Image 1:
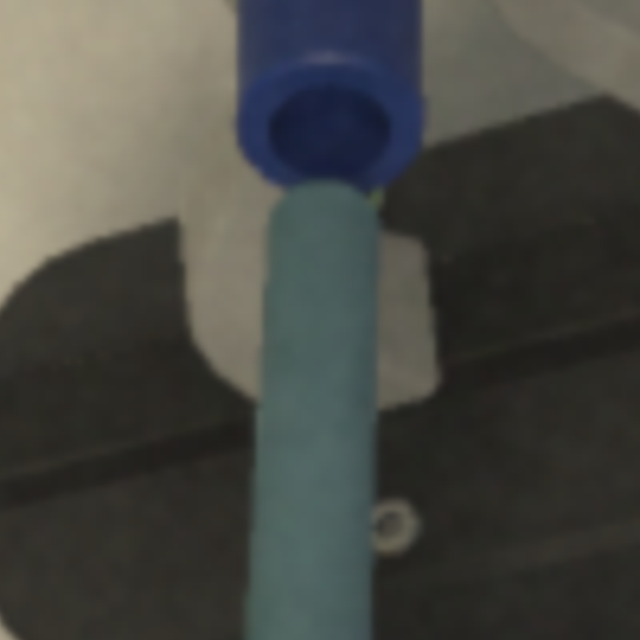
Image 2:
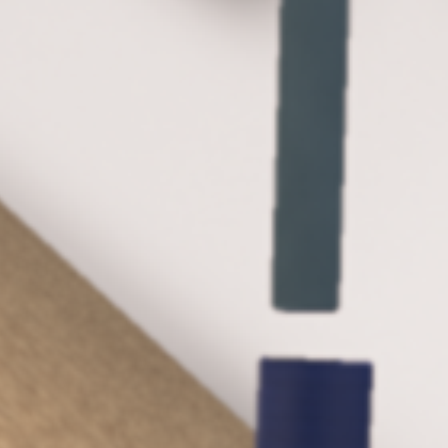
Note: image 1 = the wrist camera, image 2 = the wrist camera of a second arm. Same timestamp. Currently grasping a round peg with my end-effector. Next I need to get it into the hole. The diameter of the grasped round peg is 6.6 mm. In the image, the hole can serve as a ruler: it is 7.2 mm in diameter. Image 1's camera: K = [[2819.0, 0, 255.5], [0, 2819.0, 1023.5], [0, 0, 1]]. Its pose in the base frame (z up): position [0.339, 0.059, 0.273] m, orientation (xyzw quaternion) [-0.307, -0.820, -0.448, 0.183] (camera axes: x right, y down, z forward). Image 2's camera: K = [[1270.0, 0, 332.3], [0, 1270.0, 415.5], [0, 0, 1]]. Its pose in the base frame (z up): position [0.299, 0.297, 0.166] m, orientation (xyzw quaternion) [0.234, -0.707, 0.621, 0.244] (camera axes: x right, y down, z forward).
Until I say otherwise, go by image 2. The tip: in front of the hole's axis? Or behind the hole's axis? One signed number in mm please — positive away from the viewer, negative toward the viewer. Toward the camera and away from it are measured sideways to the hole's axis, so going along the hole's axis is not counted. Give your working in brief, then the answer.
Image 2: tip at x=305, y=312, hole at x=316, y=358
Image 1: tip at x=323, y=220, hole at x=329, y=133
Let g be the gap along the axis, d the offset away from image 2's camera, and s the offset to the right in image 2
s ≈ -1.3 mm
In image 2 it looks 4.2 mm out along the axis: 1.0 g + 0.01 d = 4.2
In image 1 it looks 4.8 mm out along the axis: 0.68 g - 0.69 d - 0.26 s = 4.8
Solving: g = 4.2 mm, d = -2.3 mm
So: -2.3

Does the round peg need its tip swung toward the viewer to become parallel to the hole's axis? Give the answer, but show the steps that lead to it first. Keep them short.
If it were straight, the round peg would be seen about 92° from end-on
It's seen about 94° from end-on
Its back end leans 94 - 92 = 2° away from the viewer, so its tip points toward the viewer
So: no

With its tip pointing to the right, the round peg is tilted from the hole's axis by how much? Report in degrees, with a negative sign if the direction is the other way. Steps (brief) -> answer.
Tip at x=305, y=312
20 mm back along its center line: x=312, y=95
If it were straight, that would be at x=314, y=93
The difference has a component of 2.5 px to the left
At about 10.87 px/mm, that's 2.5 / 10.87 = 0.2 mm
Its back end leans asin(0.2 / 20) = 1° that way, so its tip points to the right
So: +1

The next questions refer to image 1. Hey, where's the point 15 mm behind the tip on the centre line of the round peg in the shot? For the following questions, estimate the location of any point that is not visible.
x=316, y=410

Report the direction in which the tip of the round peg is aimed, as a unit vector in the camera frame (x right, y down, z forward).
[0.04, -0.85, 0.52]

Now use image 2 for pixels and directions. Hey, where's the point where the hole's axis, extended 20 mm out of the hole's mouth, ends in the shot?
x=326, y=145

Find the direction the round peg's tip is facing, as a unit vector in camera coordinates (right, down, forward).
[-0.03, 1.00, 0.01]

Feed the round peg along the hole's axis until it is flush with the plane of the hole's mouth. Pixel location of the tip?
x=303, y=357

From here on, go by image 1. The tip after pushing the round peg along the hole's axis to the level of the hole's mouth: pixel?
x=324, y=168
